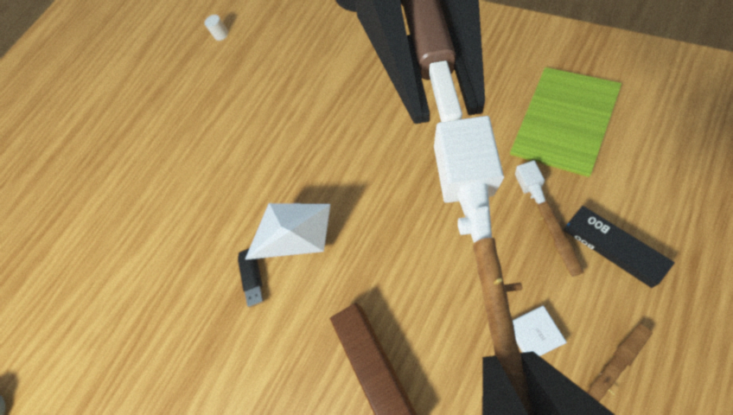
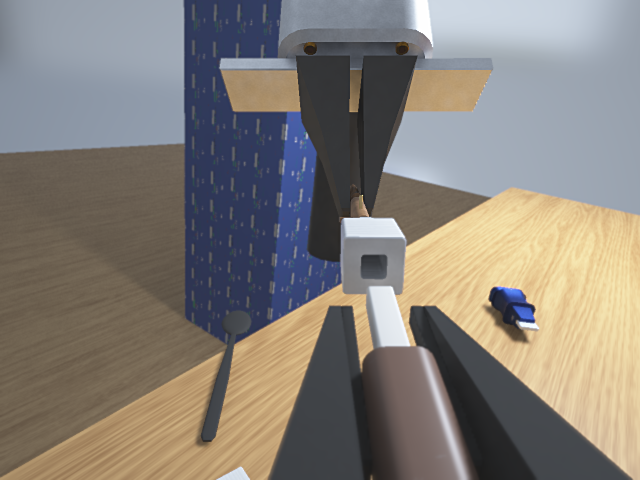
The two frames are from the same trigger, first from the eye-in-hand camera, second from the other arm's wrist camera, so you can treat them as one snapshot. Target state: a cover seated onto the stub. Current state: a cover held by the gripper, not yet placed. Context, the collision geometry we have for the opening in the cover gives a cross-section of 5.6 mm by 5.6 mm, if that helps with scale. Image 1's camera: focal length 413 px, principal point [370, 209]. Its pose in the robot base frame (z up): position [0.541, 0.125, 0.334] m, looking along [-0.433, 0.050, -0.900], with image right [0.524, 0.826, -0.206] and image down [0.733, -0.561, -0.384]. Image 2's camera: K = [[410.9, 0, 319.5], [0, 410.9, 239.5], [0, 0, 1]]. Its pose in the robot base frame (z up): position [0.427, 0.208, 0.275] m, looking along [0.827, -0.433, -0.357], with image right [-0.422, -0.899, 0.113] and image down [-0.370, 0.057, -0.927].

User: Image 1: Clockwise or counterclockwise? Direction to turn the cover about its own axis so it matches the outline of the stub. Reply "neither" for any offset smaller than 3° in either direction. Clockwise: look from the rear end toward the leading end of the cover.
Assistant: neither

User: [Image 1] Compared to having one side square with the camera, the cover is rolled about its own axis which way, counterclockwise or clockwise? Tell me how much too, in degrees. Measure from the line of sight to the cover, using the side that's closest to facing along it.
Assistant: clockwise, 12°

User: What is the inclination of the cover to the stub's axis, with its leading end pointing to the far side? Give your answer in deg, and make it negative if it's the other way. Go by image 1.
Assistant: -8

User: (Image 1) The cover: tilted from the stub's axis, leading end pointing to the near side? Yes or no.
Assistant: yes

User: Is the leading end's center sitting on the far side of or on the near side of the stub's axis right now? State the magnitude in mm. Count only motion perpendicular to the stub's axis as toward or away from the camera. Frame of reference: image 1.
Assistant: near side, 3.0 mm

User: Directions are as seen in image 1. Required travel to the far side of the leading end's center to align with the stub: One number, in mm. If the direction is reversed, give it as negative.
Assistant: 3.0

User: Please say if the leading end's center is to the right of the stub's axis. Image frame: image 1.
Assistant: yes

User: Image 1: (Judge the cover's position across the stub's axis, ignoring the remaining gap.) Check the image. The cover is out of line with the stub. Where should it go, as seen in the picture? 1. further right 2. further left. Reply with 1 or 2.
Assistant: 2

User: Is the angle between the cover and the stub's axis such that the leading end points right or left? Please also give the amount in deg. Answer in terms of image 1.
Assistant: right, 3°

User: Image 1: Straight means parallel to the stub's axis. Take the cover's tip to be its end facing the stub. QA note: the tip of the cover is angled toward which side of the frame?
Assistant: Right
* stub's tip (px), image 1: [453, 122]
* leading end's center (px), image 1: [460, 132]
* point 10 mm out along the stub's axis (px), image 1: [461, 152]
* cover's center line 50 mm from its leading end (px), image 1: [502, 330]
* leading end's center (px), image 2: [373, 266]
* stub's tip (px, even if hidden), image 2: [378, 295]
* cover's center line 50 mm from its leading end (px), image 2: [358, 213]
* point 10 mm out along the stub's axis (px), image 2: [372, 270]
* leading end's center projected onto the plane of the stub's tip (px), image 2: [377, 281]
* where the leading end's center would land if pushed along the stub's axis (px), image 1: [455, 114]

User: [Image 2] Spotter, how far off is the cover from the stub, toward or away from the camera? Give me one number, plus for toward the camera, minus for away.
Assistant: +3.2 mm

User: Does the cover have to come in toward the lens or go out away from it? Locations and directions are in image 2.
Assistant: out
